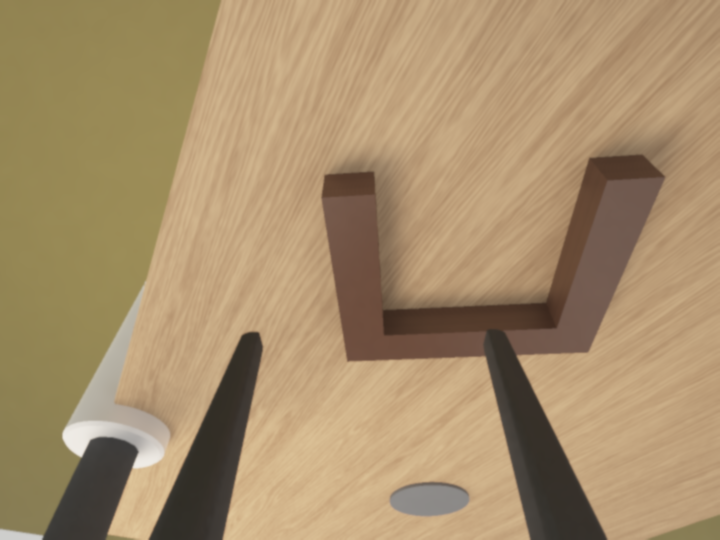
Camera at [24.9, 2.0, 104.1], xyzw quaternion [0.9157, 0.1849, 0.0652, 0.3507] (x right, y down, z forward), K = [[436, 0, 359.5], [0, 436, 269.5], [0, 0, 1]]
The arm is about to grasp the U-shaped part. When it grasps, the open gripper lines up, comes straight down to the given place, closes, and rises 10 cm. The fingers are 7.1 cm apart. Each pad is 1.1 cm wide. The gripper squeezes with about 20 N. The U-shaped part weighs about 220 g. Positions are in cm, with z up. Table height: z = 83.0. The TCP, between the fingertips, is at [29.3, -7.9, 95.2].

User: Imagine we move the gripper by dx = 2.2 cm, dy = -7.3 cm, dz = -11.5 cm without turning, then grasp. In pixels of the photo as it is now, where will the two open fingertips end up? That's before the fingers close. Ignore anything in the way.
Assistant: [299, 273] and [411, 272]

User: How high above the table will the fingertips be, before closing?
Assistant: 0.8 cm

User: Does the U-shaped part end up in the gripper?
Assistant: Yes.

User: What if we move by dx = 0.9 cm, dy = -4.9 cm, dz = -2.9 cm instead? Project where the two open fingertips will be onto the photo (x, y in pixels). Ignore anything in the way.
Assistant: [265, 357] and [426, 356]

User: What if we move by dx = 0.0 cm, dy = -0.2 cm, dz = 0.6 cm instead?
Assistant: [256, 358] and [484, 356]
